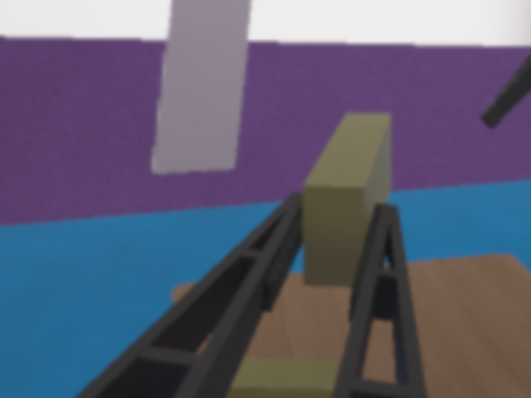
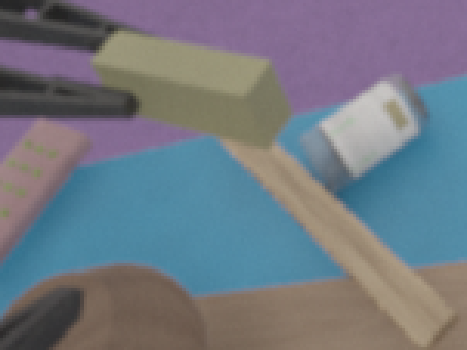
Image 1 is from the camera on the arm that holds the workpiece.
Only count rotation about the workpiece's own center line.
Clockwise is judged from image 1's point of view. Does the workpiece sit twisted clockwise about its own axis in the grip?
no
